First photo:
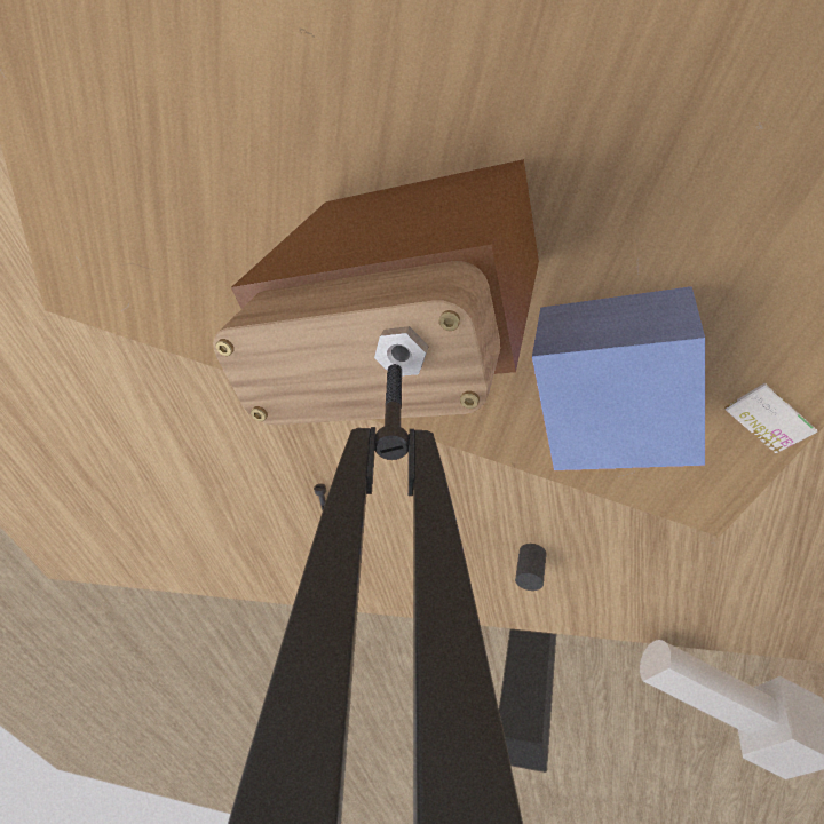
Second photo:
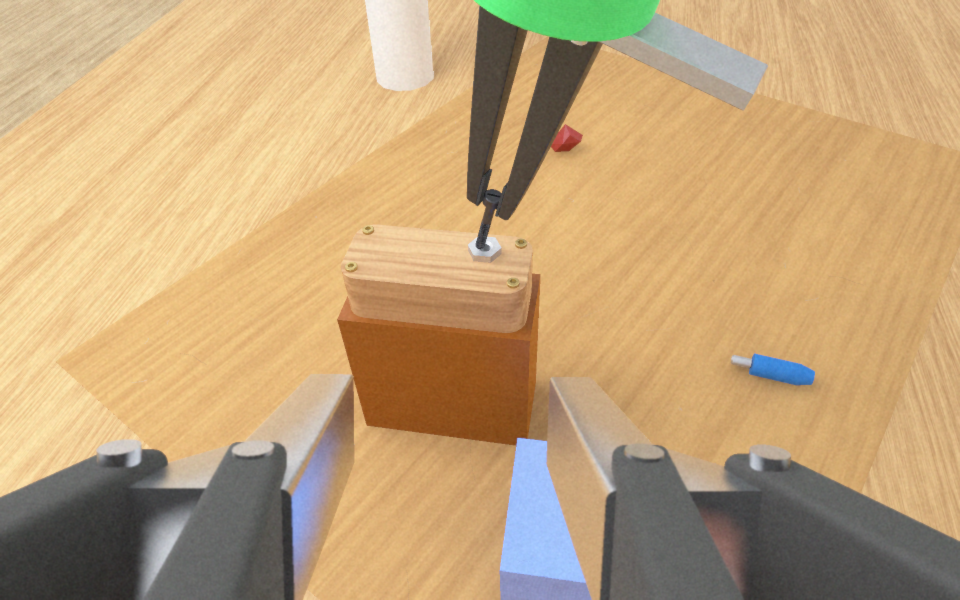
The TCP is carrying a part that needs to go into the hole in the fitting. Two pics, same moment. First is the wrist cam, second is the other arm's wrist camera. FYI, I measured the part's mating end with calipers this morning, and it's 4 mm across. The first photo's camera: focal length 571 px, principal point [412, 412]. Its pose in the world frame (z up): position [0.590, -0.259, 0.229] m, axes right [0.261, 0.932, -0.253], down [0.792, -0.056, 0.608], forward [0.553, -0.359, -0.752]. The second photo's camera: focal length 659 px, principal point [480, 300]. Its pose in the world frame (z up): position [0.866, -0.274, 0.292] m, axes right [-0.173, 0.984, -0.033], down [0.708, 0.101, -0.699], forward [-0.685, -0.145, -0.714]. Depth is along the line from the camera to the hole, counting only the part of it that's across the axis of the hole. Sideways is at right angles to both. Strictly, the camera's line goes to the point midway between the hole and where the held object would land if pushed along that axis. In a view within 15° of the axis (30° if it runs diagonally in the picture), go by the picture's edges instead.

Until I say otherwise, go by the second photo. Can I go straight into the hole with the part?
Not yet. Tilt the part's tail end 12 deg left and 8 deg away from the camera, pivoting on its tip. Move the part 2 mm right and 2 mm away from the camera. Then slide it straight in.
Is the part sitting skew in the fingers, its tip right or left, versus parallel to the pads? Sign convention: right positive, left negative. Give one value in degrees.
0
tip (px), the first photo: [394, 369]
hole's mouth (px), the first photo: [399, 355]
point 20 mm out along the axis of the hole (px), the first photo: [376, 401]
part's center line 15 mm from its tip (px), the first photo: [393, 407]
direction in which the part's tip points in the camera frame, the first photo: [0.00, -0.65, 0.76]
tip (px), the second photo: [479, 245]
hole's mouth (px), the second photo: [484, 246]
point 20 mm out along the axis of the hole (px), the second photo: [483, 208]
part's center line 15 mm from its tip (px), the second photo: [486, 221]
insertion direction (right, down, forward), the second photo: [0.03, 0.70, 0.71]
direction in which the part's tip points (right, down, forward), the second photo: [-0.18, 0.59, 0.79]
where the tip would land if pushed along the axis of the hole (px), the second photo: [479, 250]
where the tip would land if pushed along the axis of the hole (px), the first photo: [397, 364]
